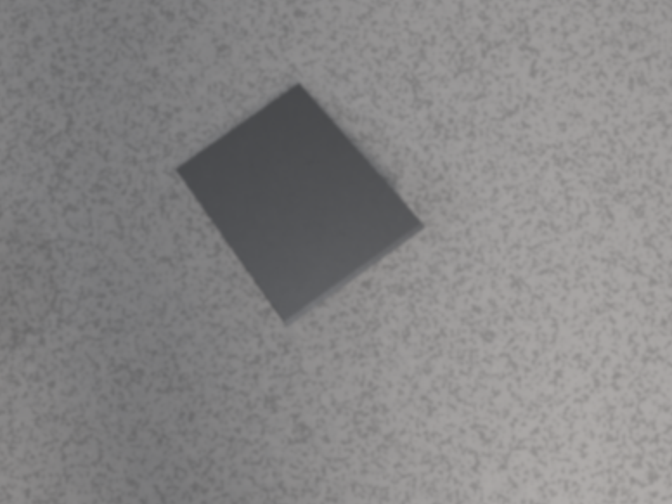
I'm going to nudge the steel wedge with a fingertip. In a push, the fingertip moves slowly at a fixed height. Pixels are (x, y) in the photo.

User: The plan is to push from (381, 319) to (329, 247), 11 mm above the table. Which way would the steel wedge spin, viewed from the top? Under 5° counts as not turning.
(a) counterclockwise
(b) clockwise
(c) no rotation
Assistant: c
